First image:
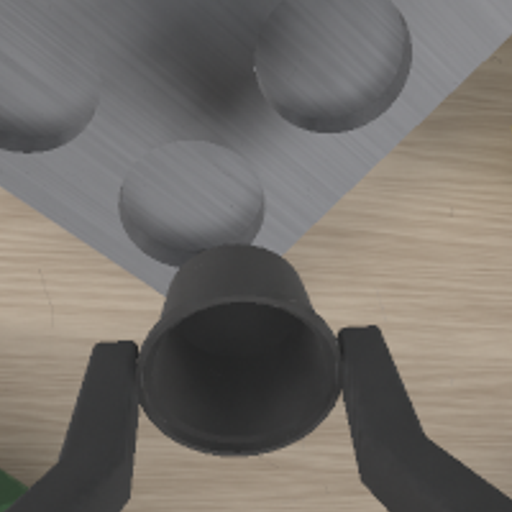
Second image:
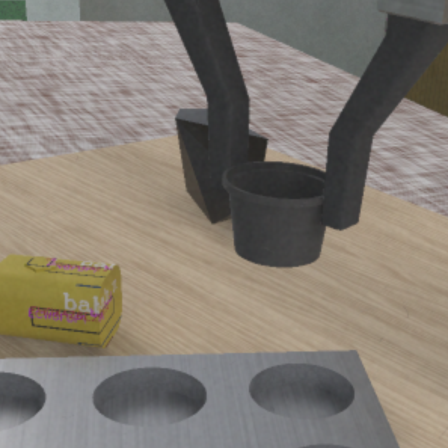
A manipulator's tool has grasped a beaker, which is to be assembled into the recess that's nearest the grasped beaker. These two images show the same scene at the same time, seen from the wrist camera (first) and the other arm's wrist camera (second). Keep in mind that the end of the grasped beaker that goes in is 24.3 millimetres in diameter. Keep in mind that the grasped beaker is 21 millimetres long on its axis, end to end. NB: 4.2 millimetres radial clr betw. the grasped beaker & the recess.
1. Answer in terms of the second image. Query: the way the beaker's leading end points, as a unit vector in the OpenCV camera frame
[-0.12, 0.87, 0.49]
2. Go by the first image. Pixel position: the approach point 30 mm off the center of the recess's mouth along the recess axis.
(190, 281)
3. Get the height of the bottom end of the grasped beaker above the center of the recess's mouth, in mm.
45.7 mm
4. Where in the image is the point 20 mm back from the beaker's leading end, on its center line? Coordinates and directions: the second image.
(281, 182)
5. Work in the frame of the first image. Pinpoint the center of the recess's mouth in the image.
(192, 207)
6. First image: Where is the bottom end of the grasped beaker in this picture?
(236, 303)
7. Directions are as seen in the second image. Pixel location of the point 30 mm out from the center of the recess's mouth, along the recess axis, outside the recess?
(309, 303)
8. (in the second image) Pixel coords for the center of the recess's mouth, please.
(302, 389)
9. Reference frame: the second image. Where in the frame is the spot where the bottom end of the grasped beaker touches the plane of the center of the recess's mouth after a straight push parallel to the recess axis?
(269, 386)
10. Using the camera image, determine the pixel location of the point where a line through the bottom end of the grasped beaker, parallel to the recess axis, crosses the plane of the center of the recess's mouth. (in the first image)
(230, 185)
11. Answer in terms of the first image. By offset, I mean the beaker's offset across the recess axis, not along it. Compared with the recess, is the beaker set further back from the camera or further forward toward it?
Further forward
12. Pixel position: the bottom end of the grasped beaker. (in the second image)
(277, 249)
